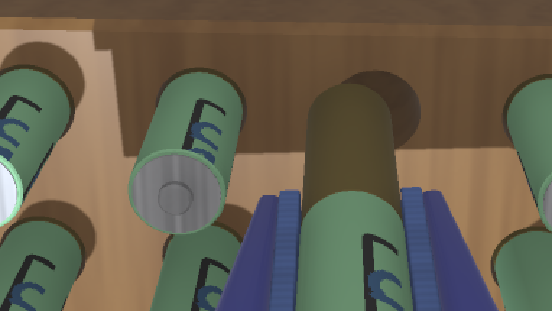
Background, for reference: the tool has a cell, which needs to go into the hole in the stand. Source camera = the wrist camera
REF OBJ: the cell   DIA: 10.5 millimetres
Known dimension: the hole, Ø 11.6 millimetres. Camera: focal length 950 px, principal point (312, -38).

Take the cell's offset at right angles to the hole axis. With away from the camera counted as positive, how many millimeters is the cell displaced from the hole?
1 mm
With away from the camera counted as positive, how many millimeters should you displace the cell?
-1 mm
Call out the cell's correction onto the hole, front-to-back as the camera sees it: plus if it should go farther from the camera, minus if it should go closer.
-1 mm
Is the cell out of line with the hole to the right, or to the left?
left
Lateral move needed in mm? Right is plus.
3 mm
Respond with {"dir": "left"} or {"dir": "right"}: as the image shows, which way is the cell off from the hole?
{"dir": "left"}
